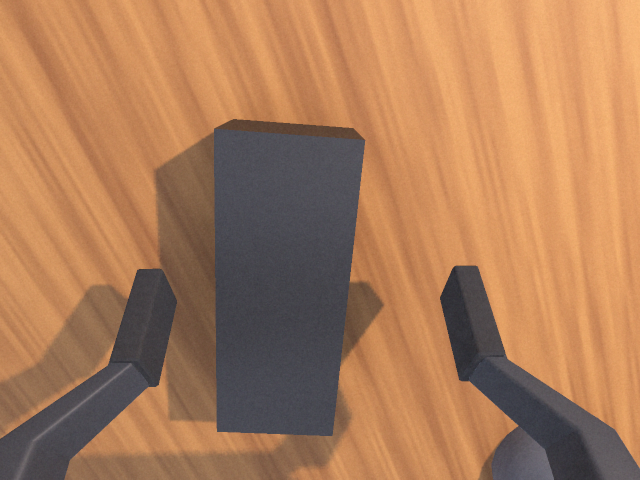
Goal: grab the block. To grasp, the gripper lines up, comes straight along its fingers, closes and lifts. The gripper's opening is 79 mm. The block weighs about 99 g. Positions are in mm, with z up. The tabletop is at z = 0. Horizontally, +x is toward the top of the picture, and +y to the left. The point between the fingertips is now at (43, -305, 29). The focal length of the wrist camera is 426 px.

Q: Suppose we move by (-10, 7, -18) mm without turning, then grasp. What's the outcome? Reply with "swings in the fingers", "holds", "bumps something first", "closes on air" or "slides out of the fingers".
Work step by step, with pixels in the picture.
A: Open fingertips: (168, 287) and (404, 284)
Their height above the table: 11 mm
Way in: clear.
The fingers overlap it by 26 mm from their tips.
Width at the pads: 39 mm
Once gripped, the pads press on it head-on.
Weight: about 99 g
Center of mass: (284, 281)
The pads can hold that.
Answer: holds
